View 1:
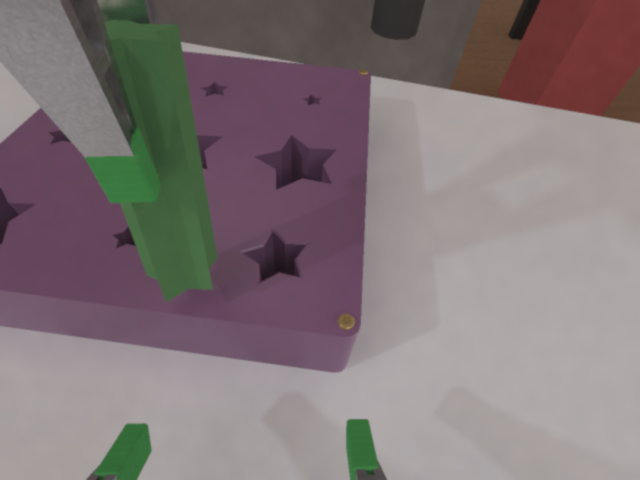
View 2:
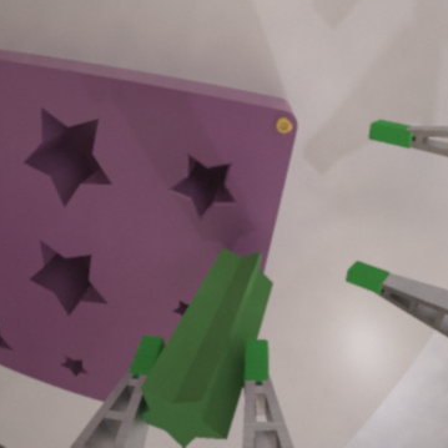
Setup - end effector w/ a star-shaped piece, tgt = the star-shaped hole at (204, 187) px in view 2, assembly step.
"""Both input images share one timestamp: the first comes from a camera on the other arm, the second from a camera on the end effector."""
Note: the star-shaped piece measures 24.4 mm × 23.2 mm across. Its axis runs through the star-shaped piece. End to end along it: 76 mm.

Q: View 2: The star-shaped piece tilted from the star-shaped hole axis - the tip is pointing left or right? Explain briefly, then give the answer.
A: Tip at [242, 272]
50 mm back along its center line: [206, 355]
If it were straight, that would be at [235, 361]
The difference has a component of 29.7 px left
At about 3.46 px/mm, that's 29.7 / 3.46 = 8.6 mm
Its tail end leans asin(8.6 / 50) = 10° that way, so its tip points right
Answer: Right

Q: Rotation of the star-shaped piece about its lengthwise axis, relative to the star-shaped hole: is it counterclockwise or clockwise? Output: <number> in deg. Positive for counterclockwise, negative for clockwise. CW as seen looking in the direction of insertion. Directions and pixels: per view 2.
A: 12

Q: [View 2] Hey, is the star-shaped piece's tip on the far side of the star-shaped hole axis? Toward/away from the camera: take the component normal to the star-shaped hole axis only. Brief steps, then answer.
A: View 2: tip at [242, 272], star-shaped hole at [204, 187]
View 1: tip at [185, 274], star-shaped hole at [276, 255]
Let g be the gap along the axis, d the offset away from view 2's camera, and s the offset to the right in view 2
s ≈ 21.9 mm
In view 2 it looks 25.7 mm out along the axis: 0.37 g + 0.91 d - 0.17 s = 25.7
In view 1 it looks -4.2 mm out along the axis: 0.58 g + 0.22 d - 0.79 s = -4.2
Solving: g = 12.2 mm, d = 27.4 mm
Answer: Yes

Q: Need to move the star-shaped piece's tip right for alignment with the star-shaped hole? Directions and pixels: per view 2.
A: No

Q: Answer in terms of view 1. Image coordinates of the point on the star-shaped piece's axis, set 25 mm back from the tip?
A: [170, 218]

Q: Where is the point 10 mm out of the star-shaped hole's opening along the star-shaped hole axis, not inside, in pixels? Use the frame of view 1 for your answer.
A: [275, 240]

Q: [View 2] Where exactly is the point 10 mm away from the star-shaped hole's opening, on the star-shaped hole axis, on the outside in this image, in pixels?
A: [200, 196]

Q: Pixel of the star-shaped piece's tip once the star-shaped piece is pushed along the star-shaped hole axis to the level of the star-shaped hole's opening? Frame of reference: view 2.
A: [244, 256]

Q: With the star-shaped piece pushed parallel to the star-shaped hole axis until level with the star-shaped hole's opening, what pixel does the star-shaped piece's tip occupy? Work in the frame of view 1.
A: [192, 291]
